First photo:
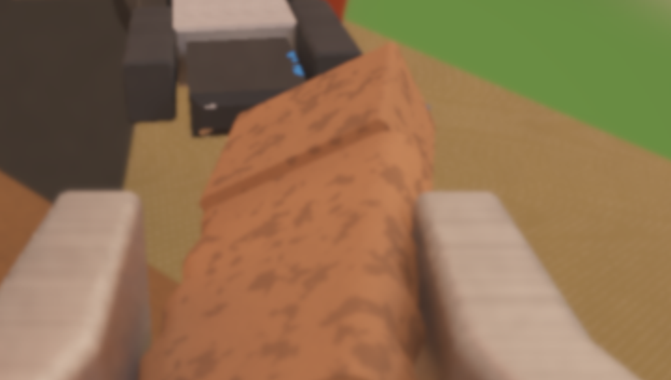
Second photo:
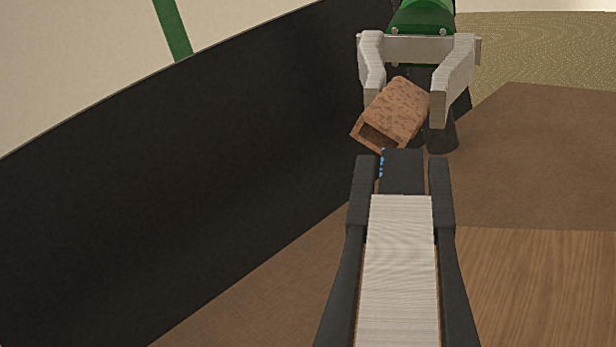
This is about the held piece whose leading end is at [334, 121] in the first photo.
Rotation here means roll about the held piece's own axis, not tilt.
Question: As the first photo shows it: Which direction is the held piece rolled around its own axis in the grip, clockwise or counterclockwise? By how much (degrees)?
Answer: counterclockwise, 29°
